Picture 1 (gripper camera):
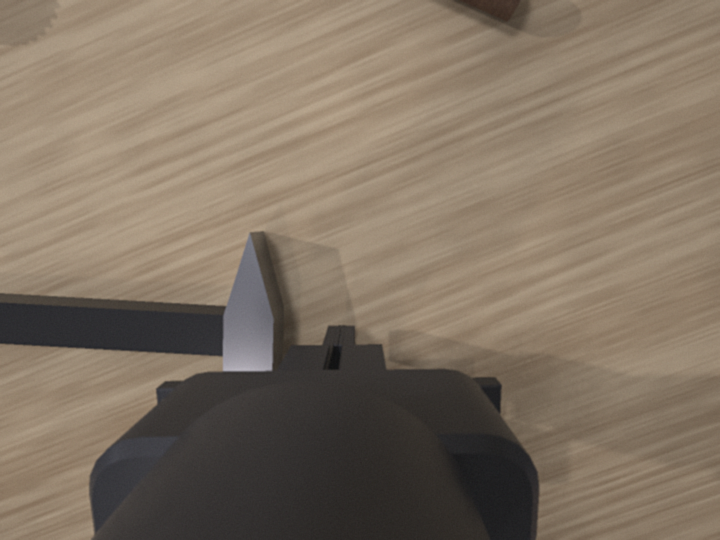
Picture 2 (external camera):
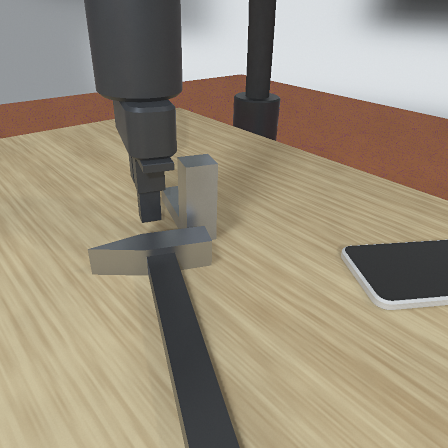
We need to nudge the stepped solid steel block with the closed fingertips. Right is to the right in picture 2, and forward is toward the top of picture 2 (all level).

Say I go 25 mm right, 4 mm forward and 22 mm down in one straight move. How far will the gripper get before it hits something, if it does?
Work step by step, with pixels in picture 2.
Path of the gripper's tip: (150, 218) to (180, 238)
Height above the table: 17 mm to -5 mm
After 19 mm, the body of the gripper hits the stepped solid steel block at (177, 157).
Answer: About 19 mm
